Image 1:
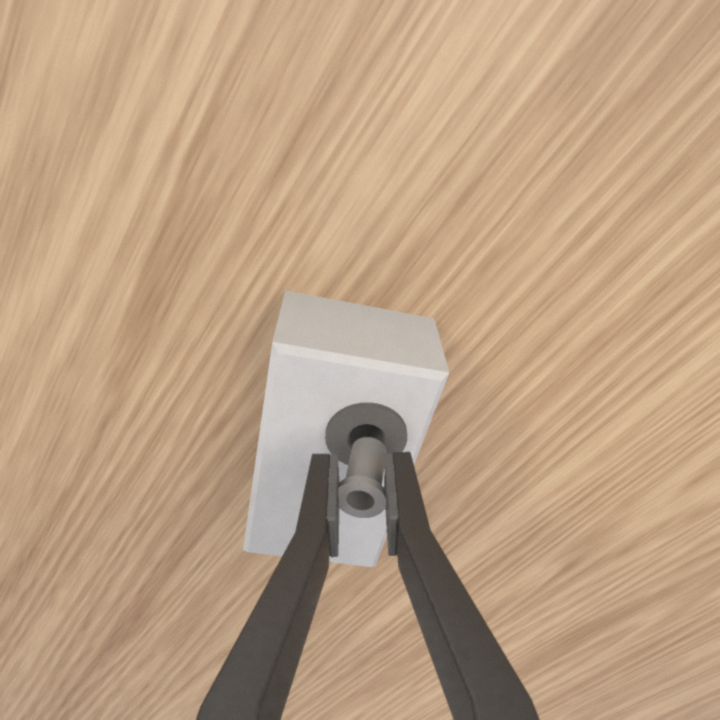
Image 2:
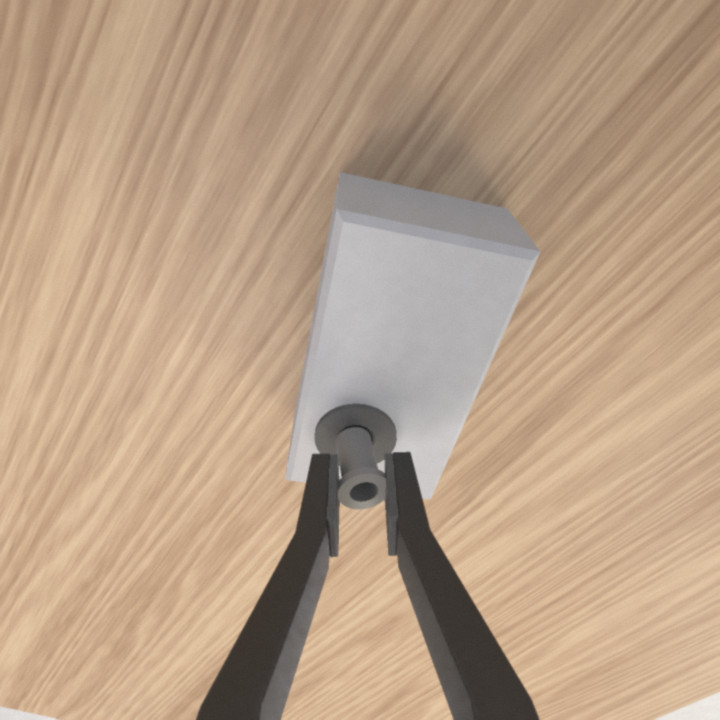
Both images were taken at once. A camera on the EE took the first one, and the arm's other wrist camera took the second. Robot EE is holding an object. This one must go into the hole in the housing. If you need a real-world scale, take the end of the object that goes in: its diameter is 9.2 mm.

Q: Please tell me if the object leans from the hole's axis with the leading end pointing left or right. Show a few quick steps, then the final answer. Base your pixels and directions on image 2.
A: Leading end at (352, 440)
10 mm back along its center line: (359, 468)
If it were straight, that would be at (352, 468)
The difference has a component of 6.1 px right
At about 4.06 px/mm, that's 6.1 / 4.06 = 1.5 mm
Its tail end leans asin(1.5 / 10) = 9° that way, so its leading end points left
Answer: Left
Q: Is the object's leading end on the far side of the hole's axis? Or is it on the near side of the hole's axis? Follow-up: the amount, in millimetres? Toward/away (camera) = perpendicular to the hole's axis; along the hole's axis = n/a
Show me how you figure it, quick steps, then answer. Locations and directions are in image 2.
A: Image 2: leading end at (352, 440), hole at (355, 439)
Image 1: leading end at (369, 450), hole at (366, 438)
Let g be the gap along the axis, d the offset away from image 2's camera, and s the offset to the right in image 2
s ≈ -0.7 mm
In image 2 it looks 0.2 mm out along the axis: 0.69 g + 0.72 d = 0.2
In image 1 it looks 3.1 mm out along the axis: 0.68 g - 0.74 d - 0.03 s = 3.1
Solving: g = 2.4 mm, d = -2.0 mm
Answer: Near side, 2.0 mm
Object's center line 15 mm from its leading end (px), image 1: (361, 493)
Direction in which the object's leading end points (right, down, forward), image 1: [0.14, -0.54, 0.83]
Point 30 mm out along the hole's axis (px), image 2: (356, 534)
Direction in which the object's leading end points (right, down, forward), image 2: [-0.16, -0.57, 0.80]
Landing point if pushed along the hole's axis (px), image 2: (352, 434)
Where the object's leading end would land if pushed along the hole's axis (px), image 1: (369, 444)
